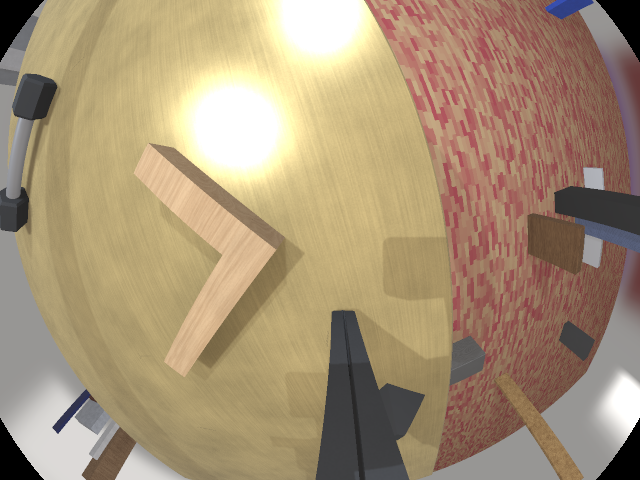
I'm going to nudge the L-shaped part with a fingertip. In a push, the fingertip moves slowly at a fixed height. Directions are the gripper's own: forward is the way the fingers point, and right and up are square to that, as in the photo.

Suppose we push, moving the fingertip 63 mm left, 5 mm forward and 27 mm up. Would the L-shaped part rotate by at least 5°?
Yes.
